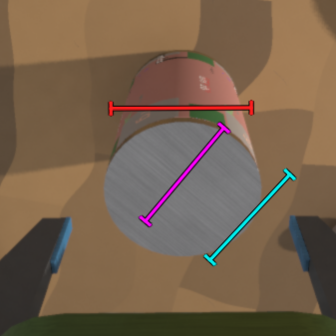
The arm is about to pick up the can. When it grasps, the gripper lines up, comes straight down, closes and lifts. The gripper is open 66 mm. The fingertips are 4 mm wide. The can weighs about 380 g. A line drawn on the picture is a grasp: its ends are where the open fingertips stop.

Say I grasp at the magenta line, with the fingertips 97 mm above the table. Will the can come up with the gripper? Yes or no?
No
